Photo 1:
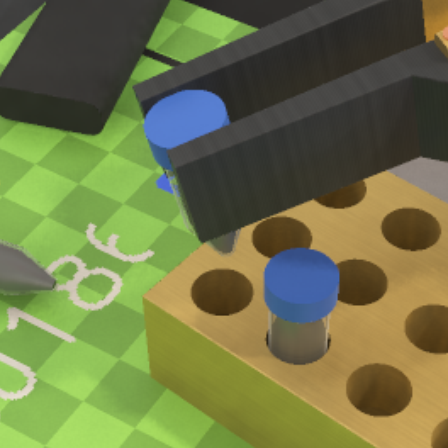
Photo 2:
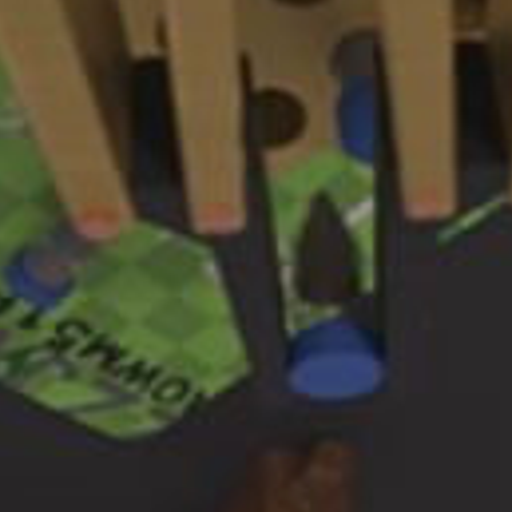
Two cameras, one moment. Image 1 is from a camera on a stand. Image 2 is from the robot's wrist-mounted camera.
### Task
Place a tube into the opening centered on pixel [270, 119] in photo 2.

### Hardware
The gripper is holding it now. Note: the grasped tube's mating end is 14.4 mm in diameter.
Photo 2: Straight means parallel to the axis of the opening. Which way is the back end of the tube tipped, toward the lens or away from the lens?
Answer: Away from the lens
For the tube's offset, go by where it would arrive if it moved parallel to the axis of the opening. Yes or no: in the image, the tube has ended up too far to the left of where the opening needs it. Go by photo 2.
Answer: No
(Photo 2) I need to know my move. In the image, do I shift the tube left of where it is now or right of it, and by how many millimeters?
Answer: Left of it, 8.4 mm
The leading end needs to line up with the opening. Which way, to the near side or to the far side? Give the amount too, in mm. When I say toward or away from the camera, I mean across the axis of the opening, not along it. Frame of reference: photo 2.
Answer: 1.7 mm to the near side
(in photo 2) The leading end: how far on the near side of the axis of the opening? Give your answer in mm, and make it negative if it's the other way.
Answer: -1.7
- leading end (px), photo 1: (227, 251)
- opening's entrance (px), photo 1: (222, 291)
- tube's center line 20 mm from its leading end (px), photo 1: (207, 190)
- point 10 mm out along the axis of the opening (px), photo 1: (221, 264)
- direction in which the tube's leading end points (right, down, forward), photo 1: [0.19, 0.57, 0.80]
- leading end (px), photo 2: (321, 194)
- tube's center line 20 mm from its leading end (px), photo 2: (328, 278)
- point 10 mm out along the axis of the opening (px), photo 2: (273, 149)
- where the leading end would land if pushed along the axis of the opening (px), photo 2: (310, 121)
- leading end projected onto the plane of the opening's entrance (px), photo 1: (228, 317)
